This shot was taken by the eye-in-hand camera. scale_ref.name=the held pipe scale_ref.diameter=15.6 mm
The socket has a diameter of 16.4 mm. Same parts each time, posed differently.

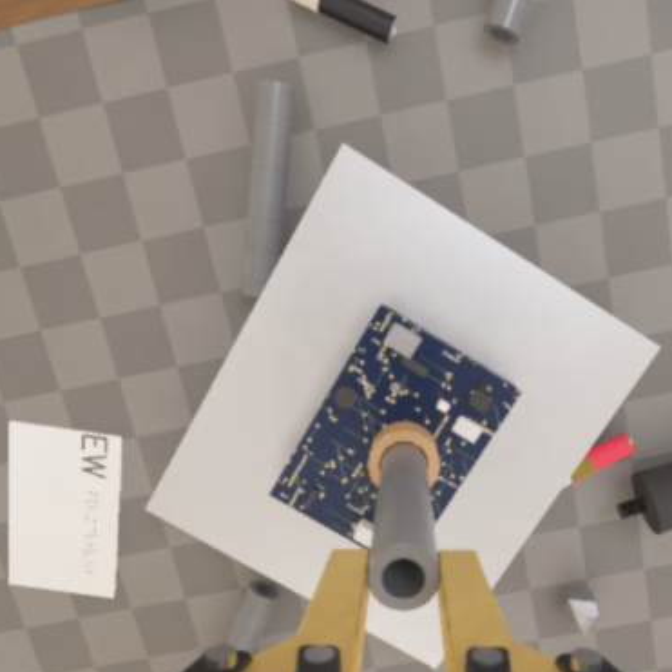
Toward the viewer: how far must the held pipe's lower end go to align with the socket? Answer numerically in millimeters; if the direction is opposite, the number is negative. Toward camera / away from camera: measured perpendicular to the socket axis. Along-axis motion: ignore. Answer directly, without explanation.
0
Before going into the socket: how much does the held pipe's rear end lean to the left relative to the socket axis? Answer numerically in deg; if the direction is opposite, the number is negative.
0

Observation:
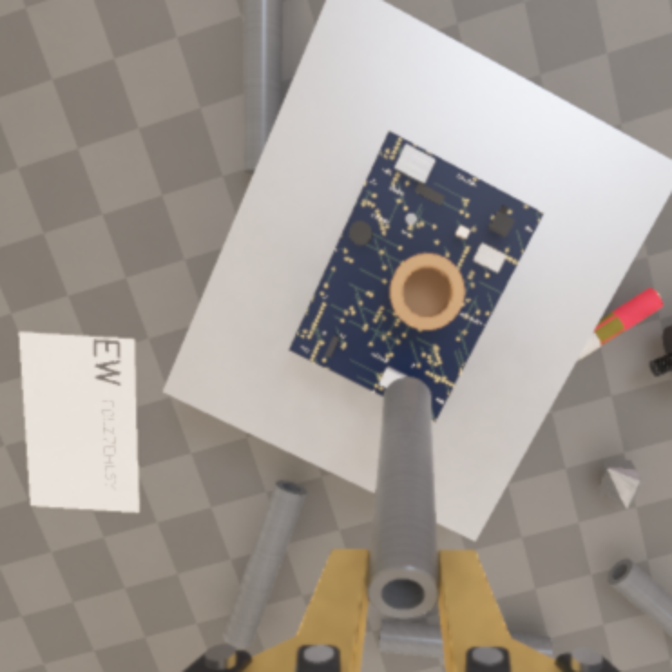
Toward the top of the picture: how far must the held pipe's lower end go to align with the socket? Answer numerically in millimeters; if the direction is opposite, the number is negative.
+34
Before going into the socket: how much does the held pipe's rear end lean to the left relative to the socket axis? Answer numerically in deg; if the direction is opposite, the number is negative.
+1

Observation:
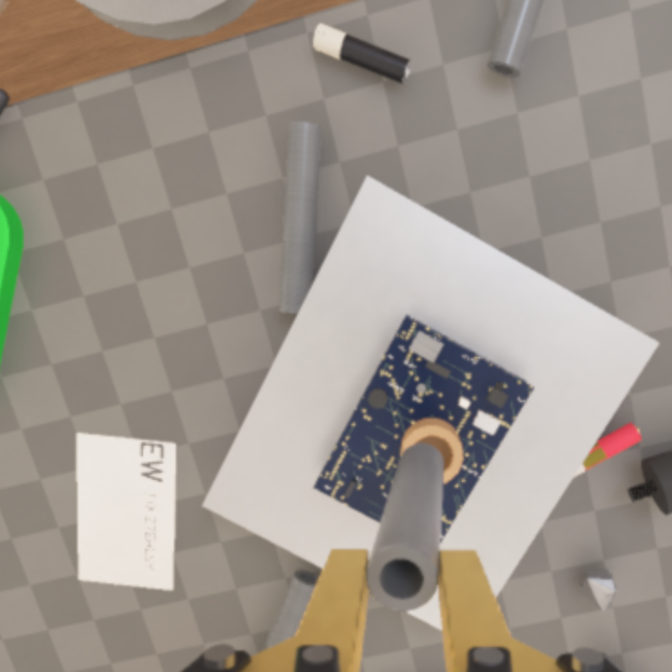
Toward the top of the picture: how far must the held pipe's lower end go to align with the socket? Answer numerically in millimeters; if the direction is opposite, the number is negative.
-5
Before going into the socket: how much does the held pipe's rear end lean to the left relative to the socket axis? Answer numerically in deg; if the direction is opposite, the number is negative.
+3

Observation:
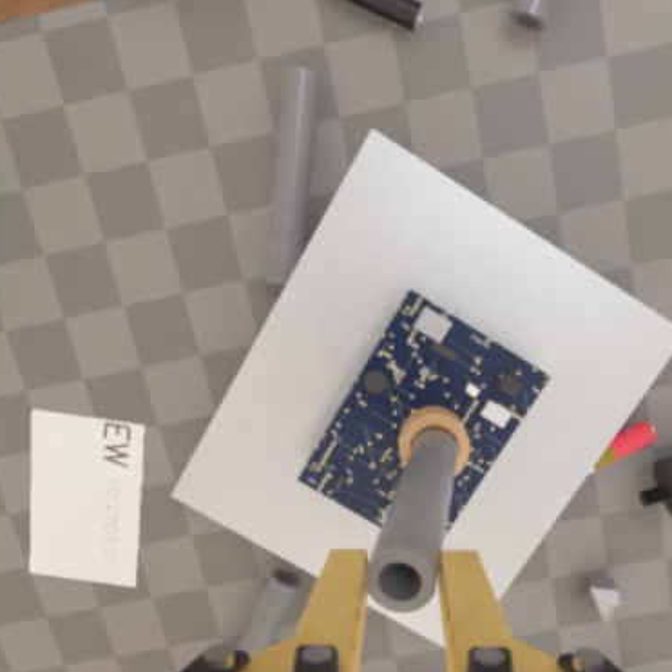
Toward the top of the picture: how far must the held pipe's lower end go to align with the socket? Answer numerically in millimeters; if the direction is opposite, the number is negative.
0
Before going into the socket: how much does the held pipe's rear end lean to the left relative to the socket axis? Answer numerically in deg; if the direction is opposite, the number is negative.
+8

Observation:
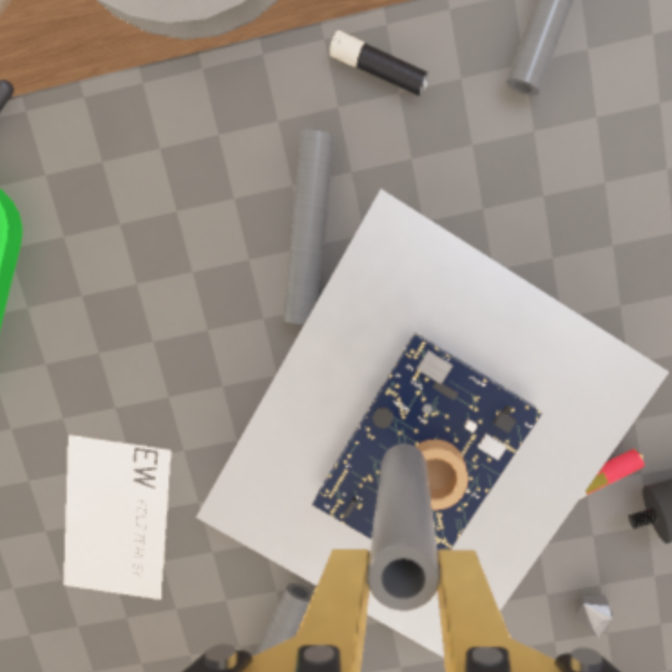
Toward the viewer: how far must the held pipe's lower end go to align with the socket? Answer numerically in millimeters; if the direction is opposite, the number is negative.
-12
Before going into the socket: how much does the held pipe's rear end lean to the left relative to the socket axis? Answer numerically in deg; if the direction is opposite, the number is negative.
-1

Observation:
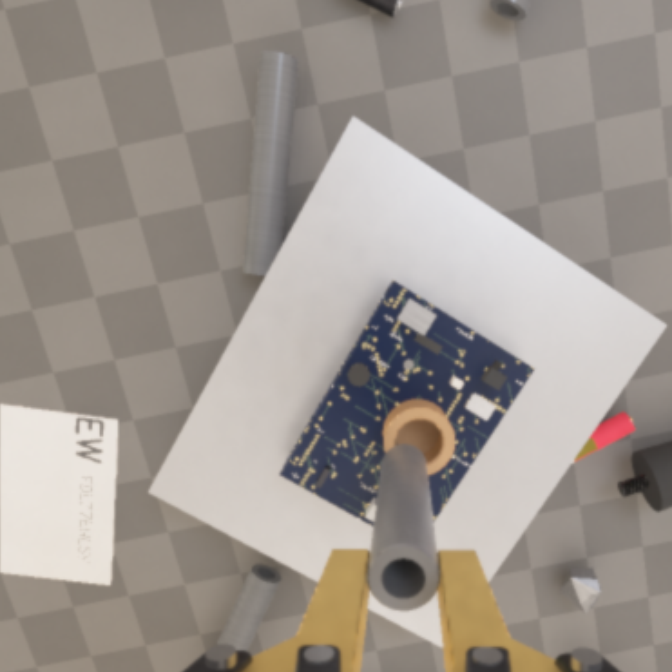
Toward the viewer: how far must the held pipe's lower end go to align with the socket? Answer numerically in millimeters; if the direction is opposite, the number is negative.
+7
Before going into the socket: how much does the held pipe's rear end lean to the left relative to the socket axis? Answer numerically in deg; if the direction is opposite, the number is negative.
+2

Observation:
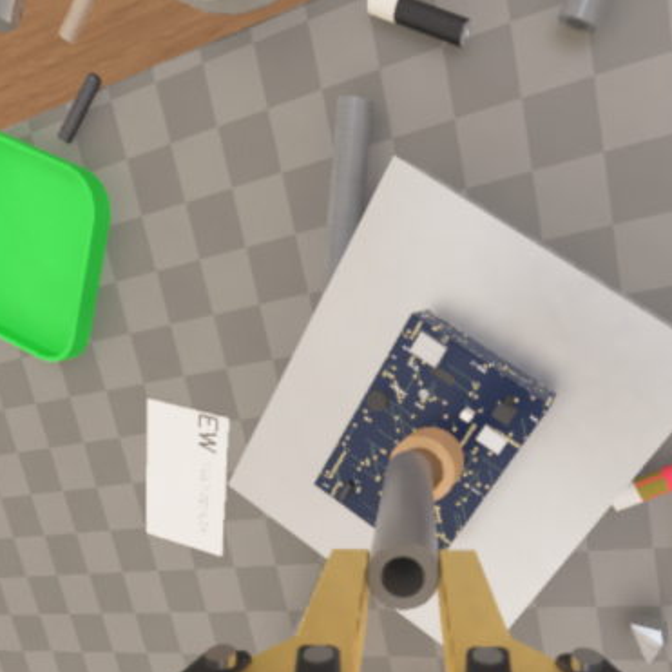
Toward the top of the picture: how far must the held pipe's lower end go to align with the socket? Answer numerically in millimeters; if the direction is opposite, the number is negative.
-2
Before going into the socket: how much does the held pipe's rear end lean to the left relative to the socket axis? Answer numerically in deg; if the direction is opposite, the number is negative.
-17

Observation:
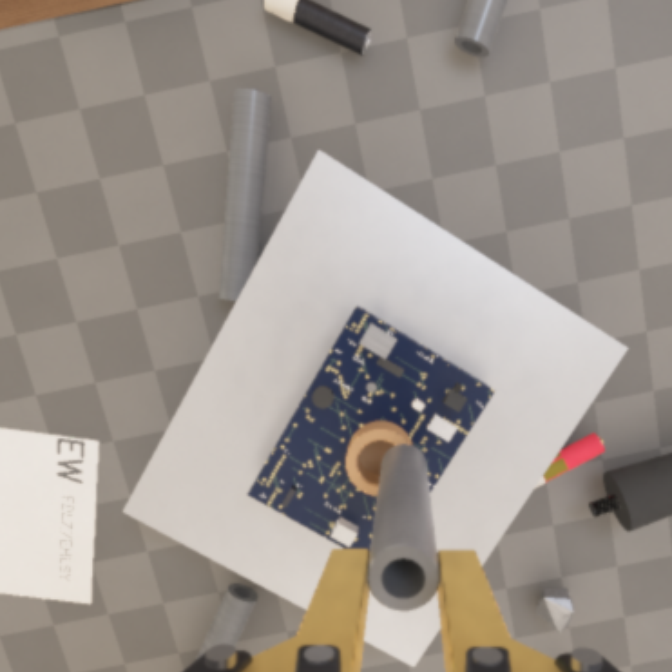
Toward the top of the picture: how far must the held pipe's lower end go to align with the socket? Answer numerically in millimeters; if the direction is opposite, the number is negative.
0
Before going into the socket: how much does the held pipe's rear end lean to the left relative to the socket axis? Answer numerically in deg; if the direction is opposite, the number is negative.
+2
